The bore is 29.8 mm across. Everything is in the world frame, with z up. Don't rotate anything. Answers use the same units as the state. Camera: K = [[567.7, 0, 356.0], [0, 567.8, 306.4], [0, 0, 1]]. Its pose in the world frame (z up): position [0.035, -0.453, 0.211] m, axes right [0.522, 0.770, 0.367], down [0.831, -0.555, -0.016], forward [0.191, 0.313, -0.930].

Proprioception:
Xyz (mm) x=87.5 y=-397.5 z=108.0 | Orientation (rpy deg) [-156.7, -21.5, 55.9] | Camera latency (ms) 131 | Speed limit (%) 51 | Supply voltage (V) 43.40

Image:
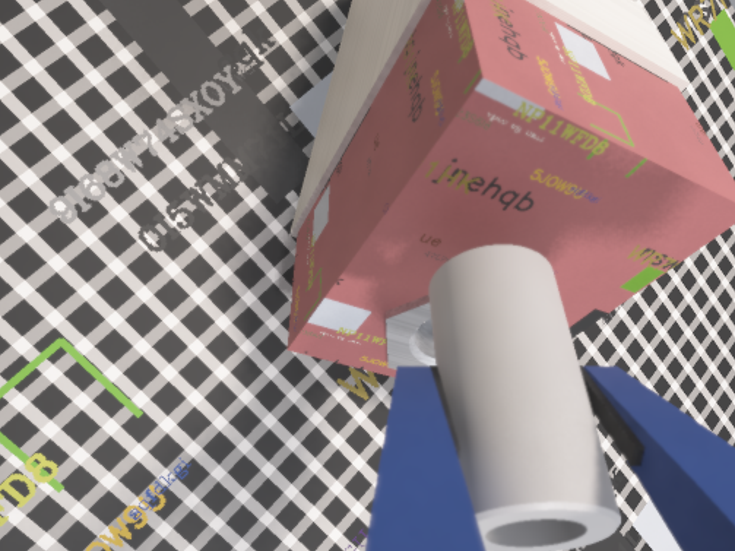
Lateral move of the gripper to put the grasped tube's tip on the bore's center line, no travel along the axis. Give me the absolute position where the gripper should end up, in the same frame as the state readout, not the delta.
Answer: x=114.6 y=-400.2 z=77.8
